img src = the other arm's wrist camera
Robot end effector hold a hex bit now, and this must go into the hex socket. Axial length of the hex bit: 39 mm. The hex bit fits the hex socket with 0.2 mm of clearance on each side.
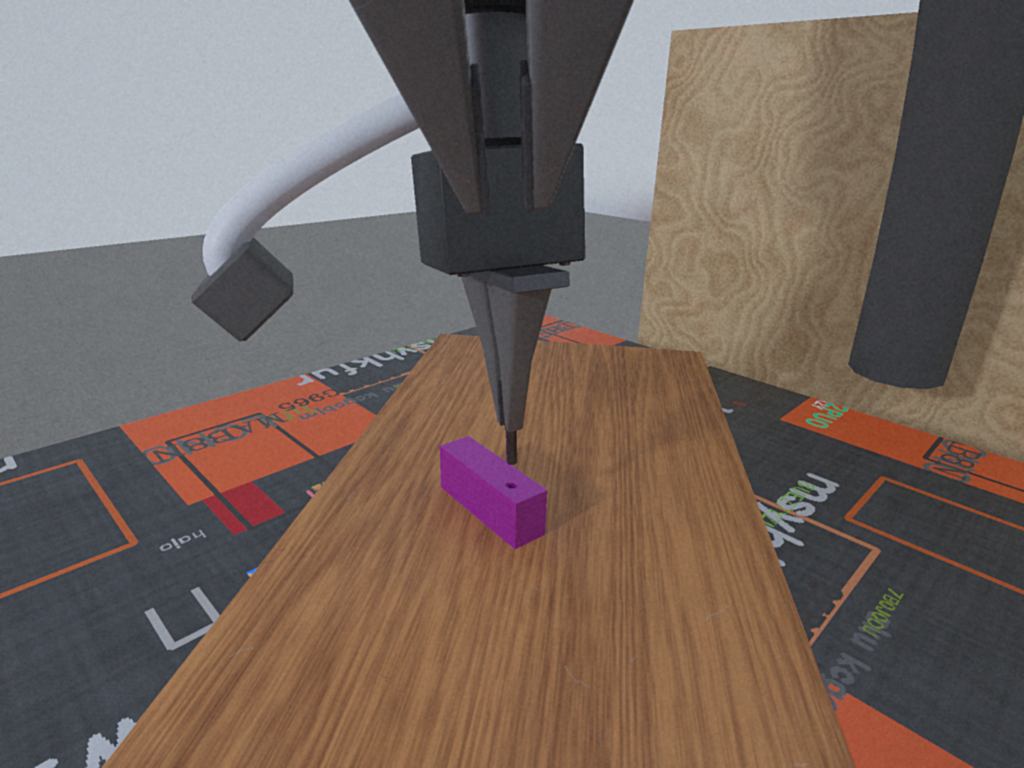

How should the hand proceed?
Tilt the hex bit's rear end 3 degrees right and 3 degrees towards the camera, pivoting on its lower end. Turn it 16 degrees counterclockwise, as seen from its rear end. Move the hex bit 0.8 mm away from the camera. Then slide it straight in.
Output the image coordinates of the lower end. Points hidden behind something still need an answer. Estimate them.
(511, 463)
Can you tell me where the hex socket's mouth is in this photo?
(512, 484)
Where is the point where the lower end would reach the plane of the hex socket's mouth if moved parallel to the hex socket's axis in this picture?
(511, 485)
